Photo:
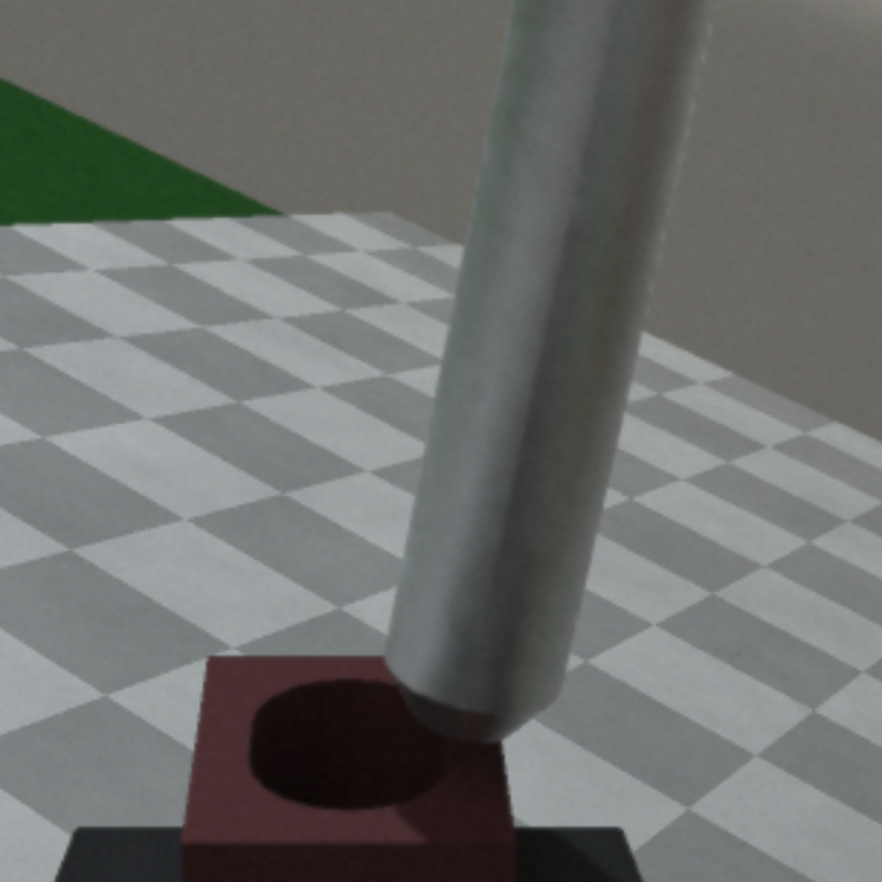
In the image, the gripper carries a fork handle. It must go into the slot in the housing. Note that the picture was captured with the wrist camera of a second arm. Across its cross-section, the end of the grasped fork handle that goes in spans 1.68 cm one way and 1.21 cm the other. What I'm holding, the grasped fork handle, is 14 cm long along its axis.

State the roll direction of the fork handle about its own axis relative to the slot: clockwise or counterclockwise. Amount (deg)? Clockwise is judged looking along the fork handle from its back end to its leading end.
Clockwise, 8°
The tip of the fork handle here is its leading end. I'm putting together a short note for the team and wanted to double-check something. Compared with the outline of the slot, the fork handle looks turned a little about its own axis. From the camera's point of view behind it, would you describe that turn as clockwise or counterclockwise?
Clockwise
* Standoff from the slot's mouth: 3 mm
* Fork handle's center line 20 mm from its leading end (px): (521, 436)
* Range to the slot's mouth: 14.7 cm
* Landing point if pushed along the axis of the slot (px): (464, 750)
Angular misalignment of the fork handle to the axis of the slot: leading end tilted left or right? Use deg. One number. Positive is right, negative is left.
-10
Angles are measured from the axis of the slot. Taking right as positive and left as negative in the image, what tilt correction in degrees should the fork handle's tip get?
10°
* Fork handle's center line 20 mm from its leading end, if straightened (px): (469, 432)
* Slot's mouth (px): (348, 740)
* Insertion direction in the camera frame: [0.00, 0.96, 0.29]
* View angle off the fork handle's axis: 63°
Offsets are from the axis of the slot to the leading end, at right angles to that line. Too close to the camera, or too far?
Too close.
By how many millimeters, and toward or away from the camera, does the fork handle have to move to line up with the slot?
1 mm away from the camera.
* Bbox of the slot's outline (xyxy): [248, 679, 448, 809]
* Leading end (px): (464, 705)
